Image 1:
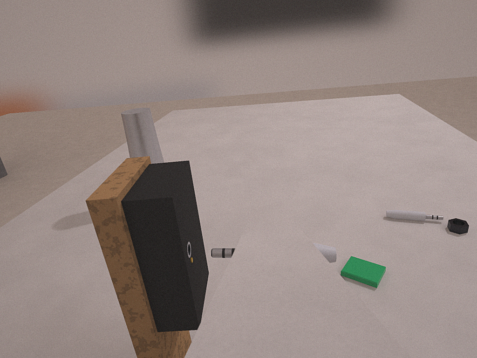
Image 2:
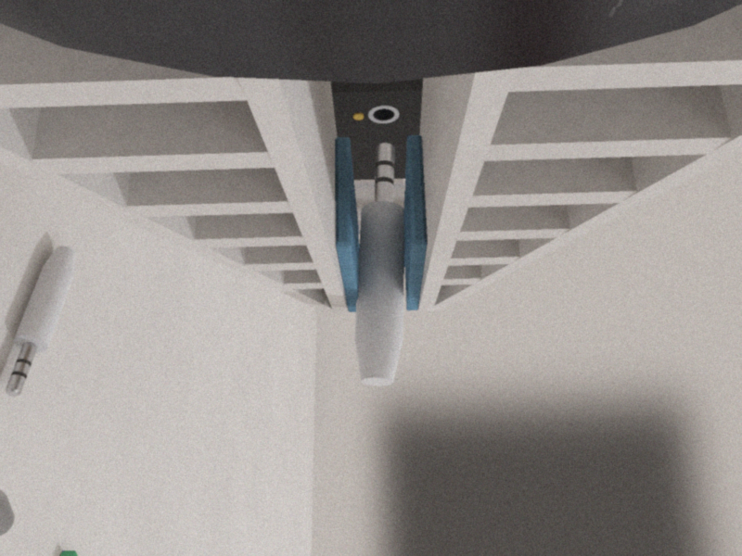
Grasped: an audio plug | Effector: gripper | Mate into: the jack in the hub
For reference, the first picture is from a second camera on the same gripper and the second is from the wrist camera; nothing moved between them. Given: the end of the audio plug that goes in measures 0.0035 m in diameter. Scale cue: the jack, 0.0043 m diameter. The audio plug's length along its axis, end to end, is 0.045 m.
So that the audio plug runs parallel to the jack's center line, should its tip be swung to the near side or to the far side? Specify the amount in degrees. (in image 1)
1° to the near side

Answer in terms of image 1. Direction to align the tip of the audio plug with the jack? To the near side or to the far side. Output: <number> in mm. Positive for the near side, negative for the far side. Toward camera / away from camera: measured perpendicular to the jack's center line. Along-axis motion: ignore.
-2.6

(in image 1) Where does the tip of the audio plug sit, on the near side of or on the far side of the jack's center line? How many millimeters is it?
2.6 mm to the near side

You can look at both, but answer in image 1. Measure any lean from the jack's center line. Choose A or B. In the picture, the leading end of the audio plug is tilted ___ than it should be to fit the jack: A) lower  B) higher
B
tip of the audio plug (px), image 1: (211, 252)
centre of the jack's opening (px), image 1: (189, 249)
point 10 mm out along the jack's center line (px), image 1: (214, 247)
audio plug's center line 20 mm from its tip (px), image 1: (265, 253)
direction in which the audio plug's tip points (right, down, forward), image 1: [-1.00, 0.01, 0.09]
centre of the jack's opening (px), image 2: (383, 114)
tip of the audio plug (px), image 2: (385, 146)
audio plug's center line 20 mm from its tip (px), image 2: (382, 242)
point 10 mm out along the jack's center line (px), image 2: (385, 159)
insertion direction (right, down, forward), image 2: [-0.02, -0.94, 0.34]
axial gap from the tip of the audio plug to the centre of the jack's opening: 9.0 mm
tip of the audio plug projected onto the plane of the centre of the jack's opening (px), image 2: (384, 105)
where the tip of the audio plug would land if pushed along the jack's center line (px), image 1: (187, 254)

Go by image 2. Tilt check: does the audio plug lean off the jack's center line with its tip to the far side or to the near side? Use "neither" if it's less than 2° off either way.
far side

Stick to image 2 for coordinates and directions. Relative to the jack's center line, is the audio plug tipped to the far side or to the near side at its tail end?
near side
